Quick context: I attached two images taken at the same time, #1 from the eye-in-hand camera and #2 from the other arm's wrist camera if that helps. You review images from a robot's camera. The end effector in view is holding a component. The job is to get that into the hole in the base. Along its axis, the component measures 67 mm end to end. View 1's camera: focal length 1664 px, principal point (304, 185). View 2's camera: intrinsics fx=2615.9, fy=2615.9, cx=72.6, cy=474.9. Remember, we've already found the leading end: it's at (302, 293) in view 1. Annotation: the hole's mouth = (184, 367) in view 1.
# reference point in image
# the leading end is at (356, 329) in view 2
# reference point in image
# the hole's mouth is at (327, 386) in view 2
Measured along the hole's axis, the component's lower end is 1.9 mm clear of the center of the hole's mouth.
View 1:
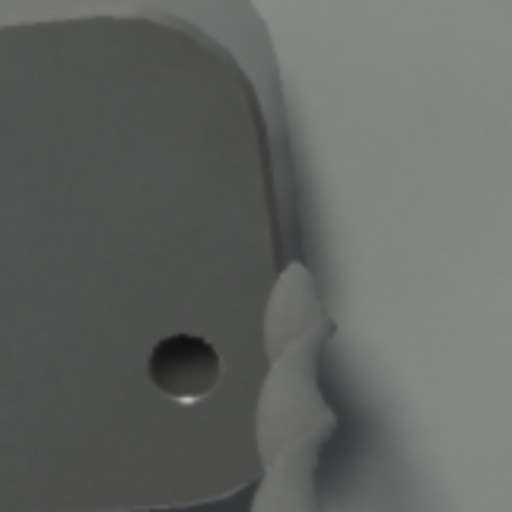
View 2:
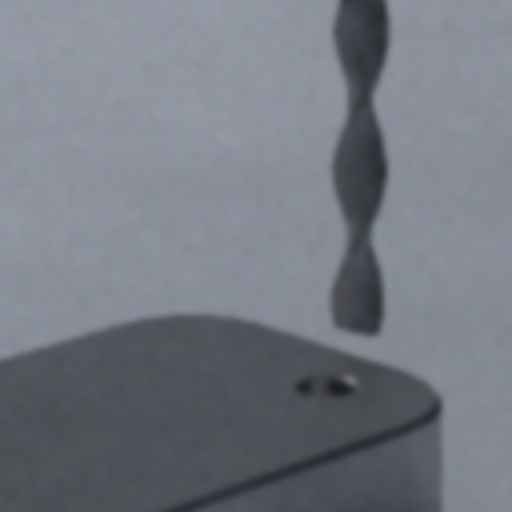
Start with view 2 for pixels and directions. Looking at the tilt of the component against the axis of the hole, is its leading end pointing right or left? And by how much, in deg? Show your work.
Leading end at (356, 329)
30 mm back along its center line: (361, 59)
If it were straight, that would be at (354, 60)
The difference has a component of 6.6 px right
At about 9.53 px/mm, that's 6.6 / 9.53 = 0.7 mm
Its rear end leans asin(0.7 / 30) = 1° that way, so its leading end points left
So: left, 1°

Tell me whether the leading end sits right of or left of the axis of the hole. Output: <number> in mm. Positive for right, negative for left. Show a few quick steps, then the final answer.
Leading end at (356, 329), hole at (327, 386)
Gap along the axis ≈ 1.9 mm
Pushed straight in, it lands at (356, 346)
Its miss has a component of 30.4 px right
Scale that way ≈ 9.32 px/mm
Offset = 30.4 / 9.32 = 3.3 mm
So: 3.3

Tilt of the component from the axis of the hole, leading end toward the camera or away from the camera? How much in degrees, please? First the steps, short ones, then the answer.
If it were straight, the component would be seen about 71° from end-on
It's seen about 72° from end-on
Its rear end leans 72 - 71 = 1° away from the camera, so its leading end points toward the camera
So: toward, 1°

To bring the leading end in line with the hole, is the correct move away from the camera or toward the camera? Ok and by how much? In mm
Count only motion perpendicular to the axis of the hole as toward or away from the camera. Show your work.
View 2: leading end at (356, 329), hole at (327, 386)
View 1: leading end at (302, 293), hole at (184, 367)
Let g be the gap along the axis, d the offset away from view 2's camera, and s the offset to the right in view 2
s ≈ 3.3 mm
In view 2 it looks 6.2 mm out along the axis: 0.94 g + 0.34 d = 6.2
In view 1 it looks -8.1 mm out along the axis: 0.48 g - 0.8 d + 0.36 s = -8.1
Solving: g = 2.0 mm, d = 12.8 mm
So: toward, 12.8 mm
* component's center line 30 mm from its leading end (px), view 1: (294, 489)
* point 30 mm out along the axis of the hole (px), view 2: (323, 108)
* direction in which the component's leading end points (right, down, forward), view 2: [0.02, 0.93, 0.36]
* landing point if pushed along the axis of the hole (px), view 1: (302, 283)

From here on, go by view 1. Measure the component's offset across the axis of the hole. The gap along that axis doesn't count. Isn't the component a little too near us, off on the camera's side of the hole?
Yes
